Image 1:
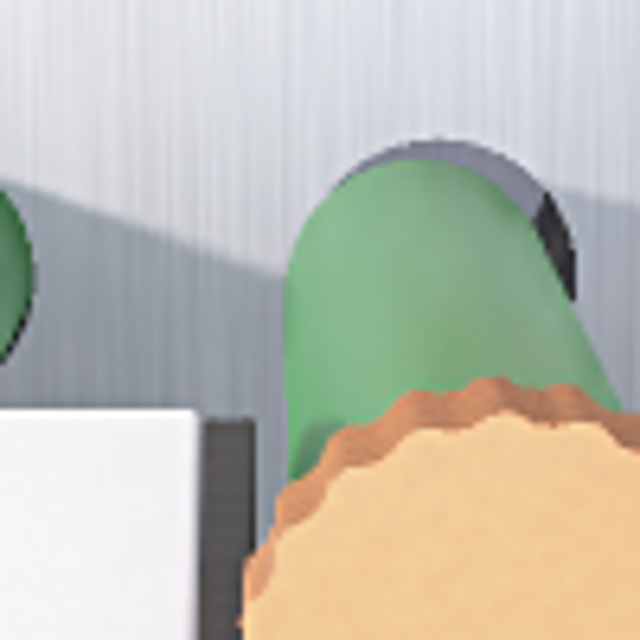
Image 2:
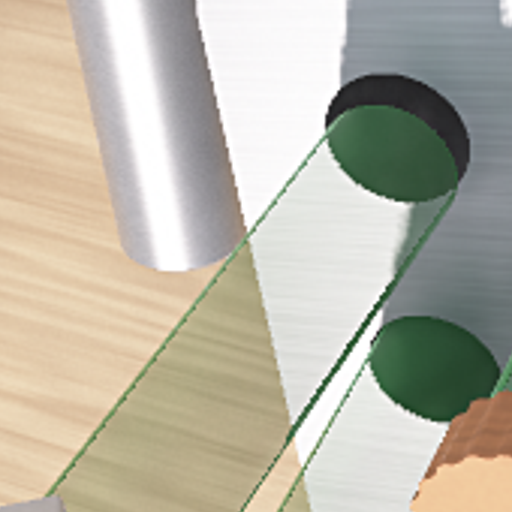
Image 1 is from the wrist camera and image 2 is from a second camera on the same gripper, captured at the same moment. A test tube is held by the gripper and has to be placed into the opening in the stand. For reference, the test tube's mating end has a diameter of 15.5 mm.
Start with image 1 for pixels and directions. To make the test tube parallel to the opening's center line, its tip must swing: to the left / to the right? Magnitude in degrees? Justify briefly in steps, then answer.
Tip at (417, 288)
50 mm back along its center line: (451, 432)
If it were straight, that would be at (421, 475)
The difference has a component of 30.0 px to the right
At about 21.2 px/mm, that's 30.0 / 21.2 = 1.4 mm
Its rear end leans asin(1.4 / 50) = 2° that way, so its tip points to the left
Final answer: right, 2°

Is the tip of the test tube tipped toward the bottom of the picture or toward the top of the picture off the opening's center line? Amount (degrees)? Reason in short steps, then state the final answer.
Tip at (417, 288)
50 mm back along its center line: (451, 432)
If it were straight, that would be at (421, 475)
The difference has a component of 41.8 px toward the top of the picture
At about 20.72 px/mm, that's 41.8 / 20.72 = 2.0 mm
Its rear end leans asin(2.0 / 50) = 2° that way, so its tip points toward the bottom of the picture
Final answer: down, 2°

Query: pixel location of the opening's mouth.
(438, 275)

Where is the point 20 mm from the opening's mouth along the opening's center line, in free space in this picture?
(442, 338)

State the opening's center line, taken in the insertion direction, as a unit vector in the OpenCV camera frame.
[0.00, -0.17, 0.99]

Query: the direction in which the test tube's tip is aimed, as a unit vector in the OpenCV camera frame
[-0.03, -0.13, 0.99]

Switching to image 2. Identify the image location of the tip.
(392, 163)

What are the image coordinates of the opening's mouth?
(396, 139)

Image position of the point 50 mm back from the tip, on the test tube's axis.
(179, 456)

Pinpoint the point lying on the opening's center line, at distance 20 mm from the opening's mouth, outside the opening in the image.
(326, 250)

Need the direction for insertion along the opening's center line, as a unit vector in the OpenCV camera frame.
[0.47, -0.68, 0.56]

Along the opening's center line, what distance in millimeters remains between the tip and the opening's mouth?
2.5 mm

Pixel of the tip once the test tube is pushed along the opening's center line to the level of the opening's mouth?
(400, 149)

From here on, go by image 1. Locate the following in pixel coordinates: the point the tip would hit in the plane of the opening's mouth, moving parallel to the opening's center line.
(416, 280)
